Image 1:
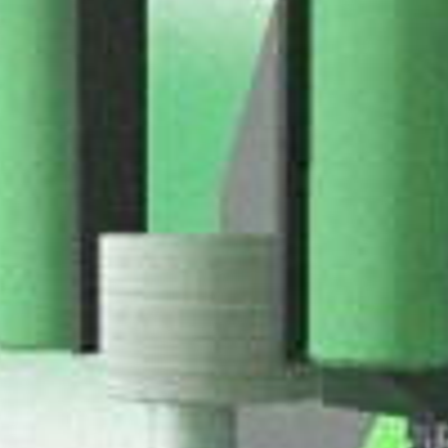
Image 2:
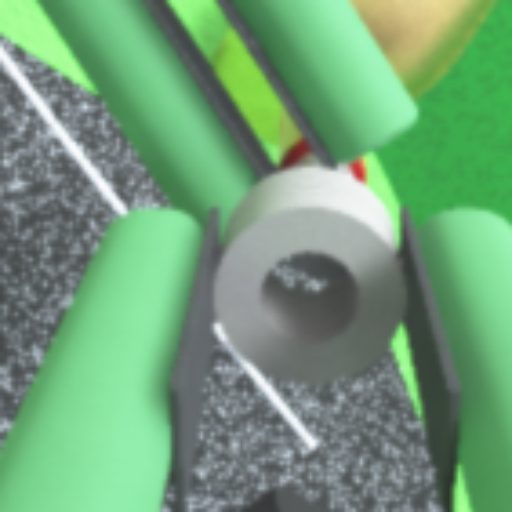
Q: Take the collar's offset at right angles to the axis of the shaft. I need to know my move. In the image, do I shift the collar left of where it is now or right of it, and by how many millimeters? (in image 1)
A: Left of it, 2 mm
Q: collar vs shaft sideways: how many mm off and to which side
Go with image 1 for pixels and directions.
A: 2 mm, right
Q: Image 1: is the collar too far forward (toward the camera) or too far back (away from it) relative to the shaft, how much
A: too far forward, 1 mm
